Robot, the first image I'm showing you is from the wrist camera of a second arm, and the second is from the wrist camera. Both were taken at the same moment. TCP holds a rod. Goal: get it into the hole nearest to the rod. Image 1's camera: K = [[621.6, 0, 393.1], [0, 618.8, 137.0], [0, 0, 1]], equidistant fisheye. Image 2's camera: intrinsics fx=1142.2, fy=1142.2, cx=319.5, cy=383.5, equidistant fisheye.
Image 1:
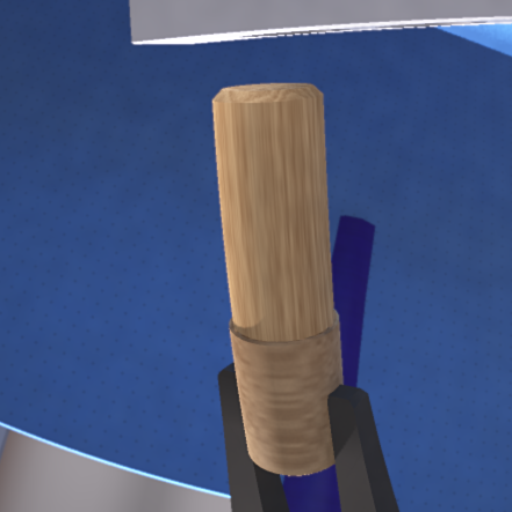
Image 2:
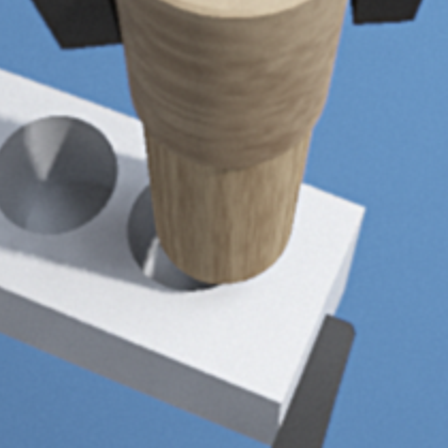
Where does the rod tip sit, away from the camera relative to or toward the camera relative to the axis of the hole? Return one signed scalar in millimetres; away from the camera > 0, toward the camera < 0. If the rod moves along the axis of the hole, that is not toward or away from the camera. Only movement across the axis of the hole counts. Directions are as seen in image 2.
-3.6

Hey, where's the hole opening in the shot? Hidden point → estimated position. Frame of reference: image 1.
(295, 32)

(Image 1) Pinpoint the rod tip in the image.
(267, 86)

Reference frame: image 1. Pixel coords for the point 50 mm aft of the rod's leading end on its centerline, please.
(283, 313)

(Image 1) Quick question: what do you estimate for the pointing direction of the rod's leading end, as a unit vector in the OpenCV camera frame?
[-0.02, -0.99, -0.17]

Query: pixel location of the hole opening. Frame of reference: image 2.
(193, 228)

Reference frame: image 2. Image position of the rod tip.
(224, 222)

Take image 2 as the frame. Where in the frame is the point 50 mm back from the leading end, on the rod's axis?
(228, 83)

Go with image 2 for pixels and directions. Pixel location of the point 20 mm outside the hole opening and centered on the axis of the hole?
(186, 185)

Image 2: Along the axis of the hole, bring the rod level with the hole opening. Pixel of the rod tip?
(225, 243)

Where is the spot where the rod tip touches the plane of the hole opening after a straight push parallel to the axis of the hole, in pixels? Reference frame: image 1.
(263, 35)
